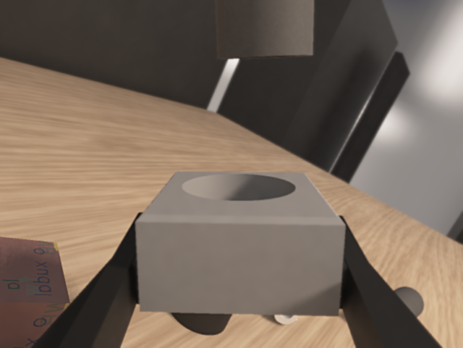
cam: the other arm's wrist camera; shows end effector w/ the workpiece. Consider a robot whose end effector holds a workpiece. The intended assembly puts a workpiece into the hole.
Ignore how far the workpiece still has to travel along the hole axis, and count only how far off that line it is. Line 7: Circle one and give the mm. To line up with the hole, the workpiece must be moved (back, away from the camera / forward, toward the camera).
Forward, toward the camera, 6.0 mm
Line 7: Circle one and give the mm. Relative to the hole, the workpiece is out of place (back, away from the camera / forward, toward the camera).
Back, away from the camera, 6.0 mm
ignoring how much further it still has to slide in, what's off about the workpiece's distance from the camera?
it's too far
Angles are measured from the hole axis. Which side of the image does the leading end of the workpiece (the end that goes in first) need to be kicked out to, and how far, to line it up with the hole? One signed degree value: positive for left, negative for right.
2°
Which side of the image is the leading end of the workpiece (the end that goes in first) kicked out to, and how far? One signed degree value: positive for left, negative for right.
-2°
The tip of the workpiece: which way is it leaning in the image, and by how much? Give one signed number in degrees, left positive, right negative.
-2°
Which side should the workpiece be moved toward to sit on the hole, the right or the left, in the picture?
left
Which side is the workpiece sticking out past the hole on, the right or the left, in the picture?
right
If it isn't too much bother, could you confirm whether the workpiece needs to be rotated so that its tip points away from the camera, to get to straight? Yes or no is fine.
No
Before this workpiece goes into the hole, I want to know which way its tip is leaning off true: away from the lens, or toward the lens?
Away from the lens
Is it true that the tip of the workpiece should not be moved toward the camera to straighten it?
No
